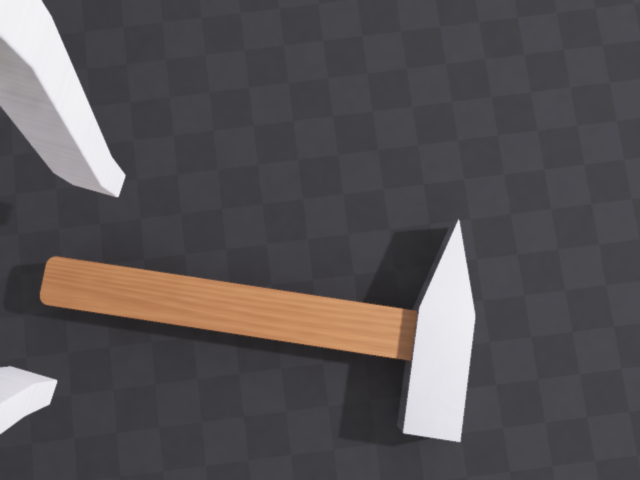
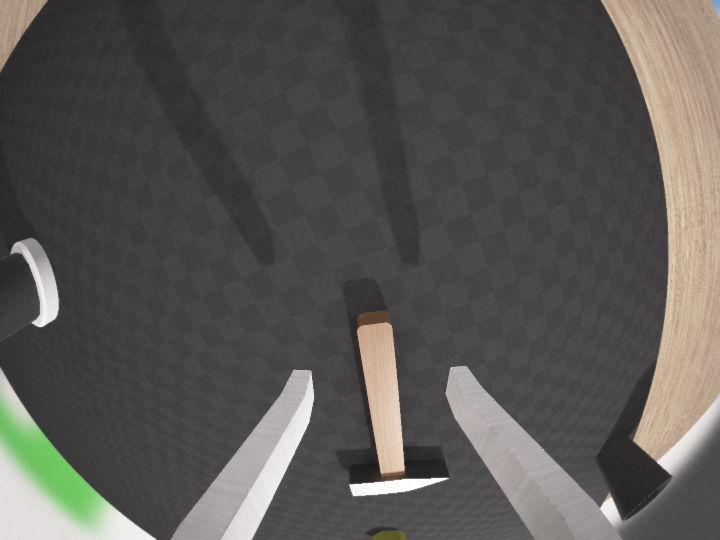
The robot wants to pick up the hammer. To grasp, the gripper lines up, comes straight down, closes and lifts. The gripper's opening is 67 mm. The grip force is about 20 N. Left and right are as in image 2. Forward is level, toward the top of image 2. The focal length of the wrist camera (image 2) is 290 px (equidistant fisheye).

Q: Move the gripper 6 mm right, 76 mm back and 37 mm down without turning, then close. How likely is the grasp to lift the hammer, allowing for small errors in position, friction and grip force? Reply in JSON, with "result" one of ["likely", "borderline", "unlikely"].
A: {"result": "likely"}
